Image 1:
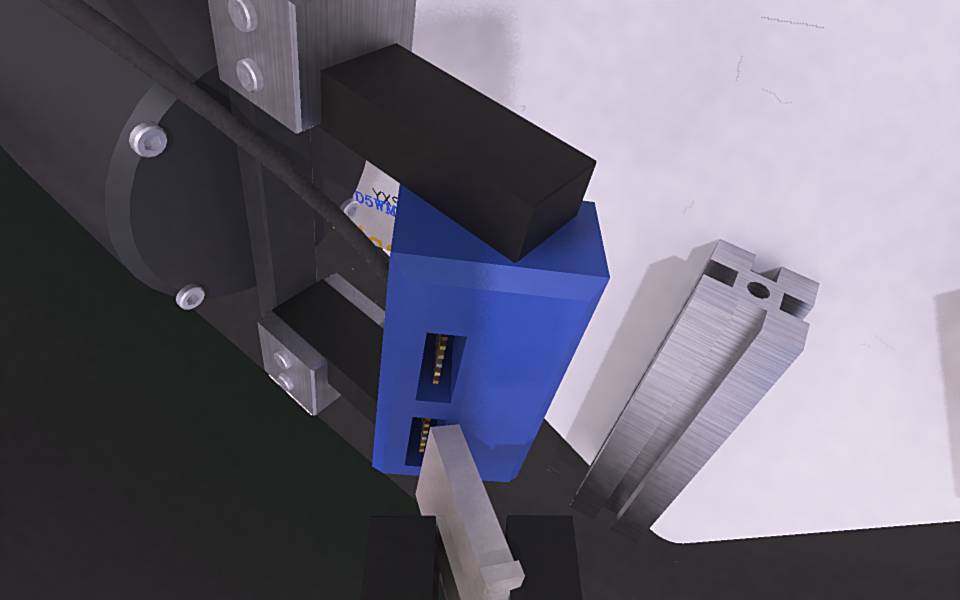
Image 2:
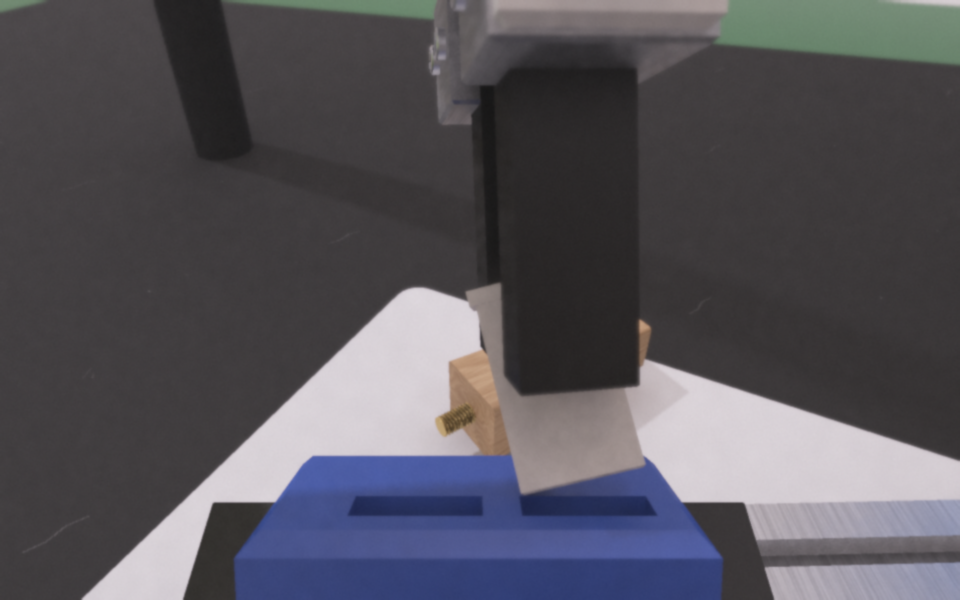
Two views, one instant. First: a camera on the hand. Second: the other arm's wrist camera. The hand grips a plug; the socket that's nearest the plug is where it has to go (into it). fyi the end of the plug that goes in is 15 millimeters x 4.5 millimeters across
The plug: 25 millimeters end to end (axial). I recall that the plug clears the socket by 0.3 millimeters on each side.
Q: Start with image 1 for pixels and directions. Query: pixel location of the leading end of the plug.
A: (436, 459)

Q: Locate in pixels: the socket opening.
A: (424, 443)

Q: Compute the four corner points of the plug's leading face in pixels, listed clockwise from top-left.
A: (429, 425), (458, 422), (441, 489), (415, 492)

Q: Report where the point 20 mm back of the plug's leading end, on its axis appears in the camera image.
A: (476, 578)

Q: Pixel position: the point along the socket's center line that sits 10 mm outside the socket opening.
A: (420, 505)

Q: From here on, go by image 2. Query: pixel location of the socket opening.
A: (586, 505)

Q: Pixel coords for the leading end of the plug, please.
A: (582, 478)

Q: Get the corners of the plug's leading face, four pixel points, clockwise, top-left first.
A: (523, 489), (640, 462), (646, 466), (521, 496)

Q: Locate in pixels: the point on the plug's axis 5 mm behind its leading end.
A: (571, 437)

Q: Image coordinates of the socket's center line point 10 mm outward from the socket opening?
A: (587, 424)

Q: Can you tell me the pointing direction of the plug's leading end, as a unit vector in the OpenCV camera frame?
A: [0.24, 0.96, -0.17]

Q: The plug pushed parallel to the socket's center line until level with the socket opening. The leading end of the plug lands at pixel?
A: (582, 498)

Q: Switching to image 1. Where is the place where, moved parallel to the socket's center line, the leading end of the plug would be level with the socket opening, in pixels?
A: (436, 444)

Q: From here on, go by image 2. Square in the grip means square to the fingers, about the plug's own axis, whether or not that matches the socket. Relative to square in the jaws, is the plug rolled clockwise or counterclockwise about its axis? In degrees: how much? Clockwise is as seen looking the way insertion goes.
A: Clockwise, 12 degrees

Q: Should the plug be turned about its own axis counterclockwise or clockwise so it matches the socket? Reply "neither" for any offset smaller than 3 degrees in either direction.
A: Counterclockwise

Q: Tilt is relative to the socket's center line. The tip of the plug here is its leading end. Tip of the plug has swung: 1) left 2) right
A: 2

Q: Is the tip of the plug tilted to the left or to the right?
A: The tip is tilted to the right.

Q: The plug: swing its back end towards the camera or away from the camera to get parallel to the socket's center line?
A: Towards

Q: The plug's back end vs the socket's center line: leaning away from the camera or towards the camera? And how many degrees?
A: Away, 14 degrees

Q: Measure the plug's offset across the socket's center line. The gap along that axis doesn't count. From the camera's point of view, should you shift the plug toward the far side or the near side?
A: The near side

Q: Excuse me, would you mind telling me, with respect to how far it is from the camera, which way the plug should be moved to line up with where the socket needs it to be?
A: Nearer the camera

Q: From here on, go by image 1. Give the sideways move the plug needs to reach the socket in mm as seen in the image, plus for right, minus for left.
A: -2 mm

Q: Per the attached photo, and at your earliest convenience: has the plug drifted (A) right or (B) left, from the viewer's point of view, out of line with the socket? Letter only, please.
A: A

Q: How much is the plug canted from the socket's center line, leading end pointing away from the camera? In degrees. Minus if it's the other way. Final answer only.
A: +13

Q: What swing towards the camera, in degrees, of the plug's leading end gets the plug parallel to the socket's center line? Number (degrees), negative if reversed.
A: +13
